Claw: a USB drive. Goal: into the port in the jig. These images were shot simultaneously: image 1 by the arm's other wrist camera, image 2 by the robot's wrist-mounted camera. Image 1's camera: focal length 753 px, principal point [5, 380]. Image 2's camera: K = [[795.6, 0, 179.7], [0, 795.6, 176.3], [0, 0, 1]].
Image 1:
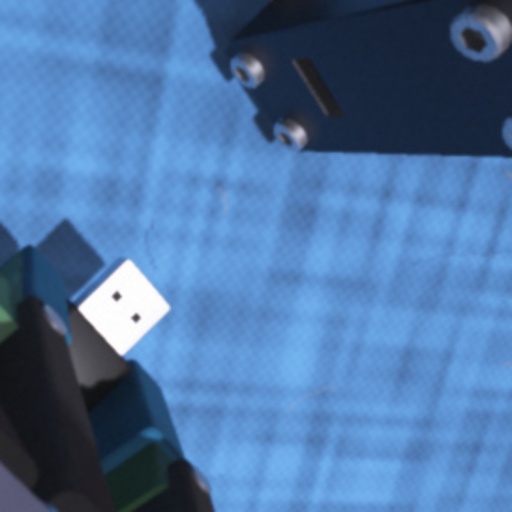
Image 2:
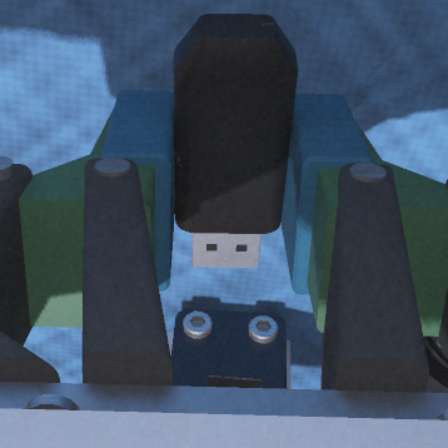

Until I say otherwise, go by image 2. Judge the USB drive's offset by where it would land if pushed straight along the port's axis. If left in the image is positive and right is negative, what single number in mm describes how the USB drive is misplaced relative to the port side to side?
+3 mm
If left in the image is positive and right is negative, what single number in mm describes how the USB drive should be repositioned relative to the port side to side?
-3 mm
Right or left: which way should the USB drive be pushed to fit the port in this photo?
It should be pushed to the right.
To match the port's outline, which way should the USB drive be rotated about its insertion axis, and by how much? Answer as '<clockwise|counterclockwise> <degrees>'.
clockwise 3
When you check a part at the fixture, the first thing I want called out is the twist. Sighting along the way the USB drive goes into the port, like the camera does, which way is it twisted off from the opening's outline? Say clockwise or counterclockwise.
counterclockwise
